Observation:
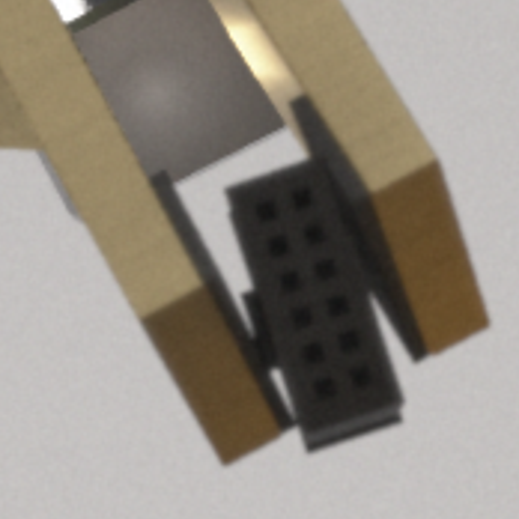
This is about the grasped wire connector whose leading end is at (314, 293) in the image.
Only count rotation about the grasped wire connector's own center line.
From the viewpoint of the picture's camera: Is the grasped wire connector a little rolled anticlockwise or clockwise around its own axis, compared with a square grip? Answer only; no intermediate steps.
clockwise
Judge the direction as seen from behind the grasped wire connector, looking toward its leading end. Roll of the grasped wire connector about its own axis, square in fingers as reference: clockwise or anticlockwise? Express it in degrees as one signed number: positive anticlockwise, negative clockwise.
+9
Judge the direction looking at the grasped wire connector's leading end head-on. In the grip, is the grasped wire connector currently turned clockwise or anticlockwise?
clockwise
